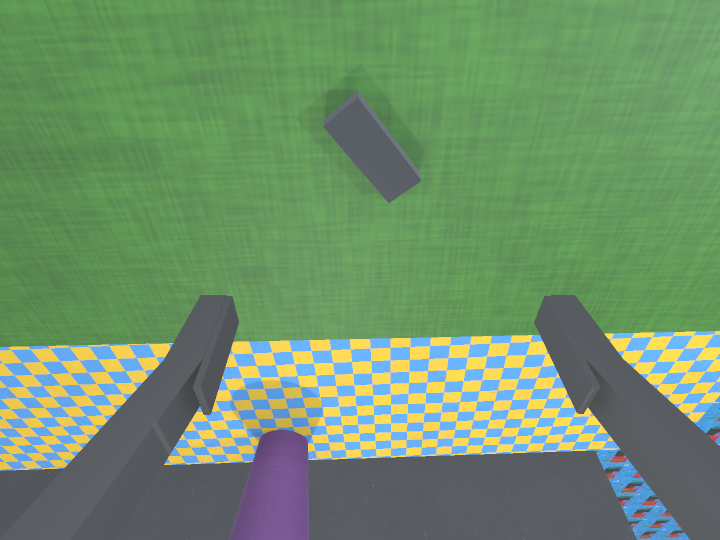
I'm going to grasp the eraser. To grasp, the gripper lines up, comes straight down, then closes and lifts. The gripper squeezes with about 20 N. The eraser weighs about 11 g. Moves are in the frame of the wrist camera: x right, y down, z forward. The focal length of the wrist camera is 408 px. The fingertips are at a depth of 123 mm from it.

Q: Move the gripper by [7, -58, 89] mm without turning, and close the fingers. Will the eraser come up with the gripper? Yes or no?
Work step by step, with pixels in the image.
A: Open fingertips: [302, 180] and [477, 181]
Their height above the table: 14 mm
Way in: clear.
Between the pads: nothing. They close 2 mm short of it.
Answer: No
